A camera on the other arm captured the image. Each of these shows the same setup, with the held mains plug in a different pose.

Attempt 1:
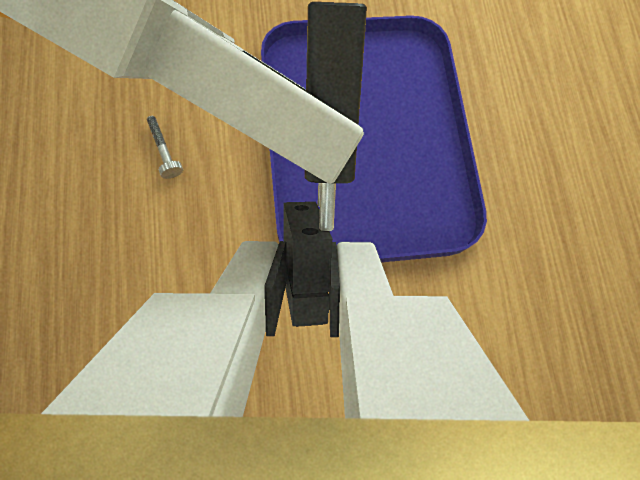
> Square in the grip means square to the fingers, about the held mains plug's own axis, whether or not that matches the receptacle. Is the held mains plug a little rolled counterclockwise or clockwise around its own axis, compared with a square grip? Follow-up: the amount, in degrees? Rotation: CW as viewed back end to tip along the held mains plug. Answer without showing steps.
0°
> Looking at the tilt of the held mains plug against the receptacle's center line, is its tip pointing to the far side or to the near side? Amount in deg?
0°
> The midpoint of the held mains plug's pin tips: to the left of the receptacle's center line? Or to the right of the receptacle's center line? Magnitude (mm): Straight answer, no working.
6 mm right
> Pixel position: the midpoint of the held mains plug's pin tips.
(325, 217)
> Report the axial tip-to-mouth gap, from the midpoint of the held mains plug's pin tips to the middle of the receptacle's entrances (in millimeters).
0

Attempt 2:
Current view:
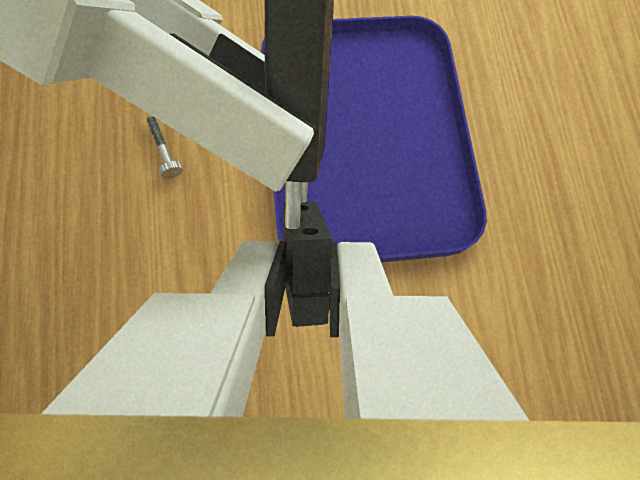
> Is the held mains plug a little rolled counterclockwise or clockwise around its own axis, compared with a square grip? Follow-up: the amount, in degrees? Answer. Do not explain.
0°
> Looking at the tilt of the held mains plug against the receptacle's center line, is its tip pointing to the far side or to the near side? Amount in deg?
3° to the far side
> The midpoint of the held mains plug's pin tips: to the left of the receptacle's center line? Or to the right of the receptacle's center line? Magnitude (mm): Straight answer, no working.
3 mm left
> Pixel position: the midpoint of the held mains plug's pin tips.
(296, 213)
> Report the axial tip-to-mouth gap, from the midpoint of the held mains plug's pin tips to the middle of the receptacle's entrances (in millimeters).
2

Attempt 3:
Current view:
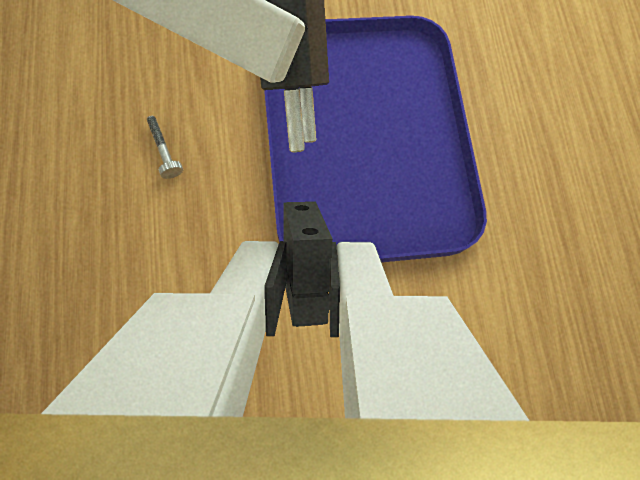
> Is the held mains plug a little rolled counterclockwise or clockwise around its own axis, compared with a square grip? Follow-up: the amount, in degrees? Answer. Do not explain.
3° clockwise
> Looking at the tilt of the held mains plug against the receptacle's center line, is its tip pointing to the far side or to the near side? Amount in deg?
6° to the near side
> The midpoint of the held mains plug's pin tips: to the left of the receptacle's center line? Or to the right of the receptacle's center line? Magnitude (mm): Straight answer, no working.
1 mm left
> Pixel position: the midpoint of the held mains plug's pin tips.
(304, 146)
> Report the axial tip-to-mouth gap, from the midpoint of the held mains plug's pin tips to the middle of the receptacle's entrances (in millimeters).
22

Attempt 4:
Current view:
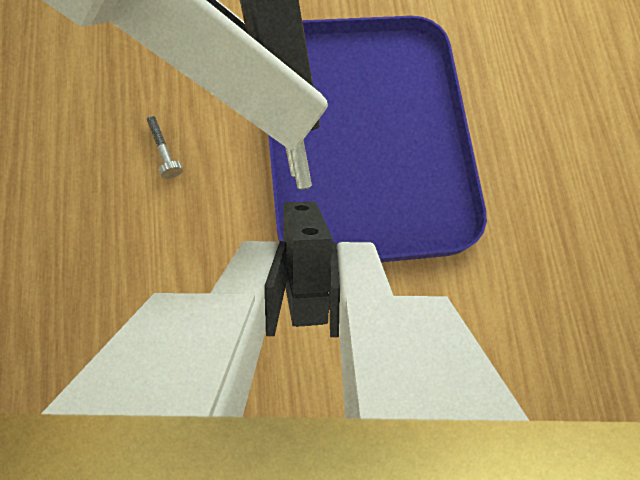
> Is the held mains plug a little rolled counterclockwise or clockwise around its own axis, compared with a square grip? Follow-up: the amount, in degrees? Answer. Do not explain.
1° counterclockwise
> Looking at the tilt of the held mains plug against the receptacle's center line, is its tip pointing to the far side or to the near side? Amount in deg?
5° to the near side
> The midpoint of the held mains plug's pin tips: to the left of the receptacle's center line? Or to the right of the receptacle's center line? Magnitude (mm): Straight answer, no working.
2 mm left
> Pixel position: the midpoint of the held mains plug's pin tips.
(301, 181)
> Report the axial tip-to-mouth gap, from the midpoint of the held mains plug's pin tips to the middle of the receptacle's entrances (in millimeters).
10
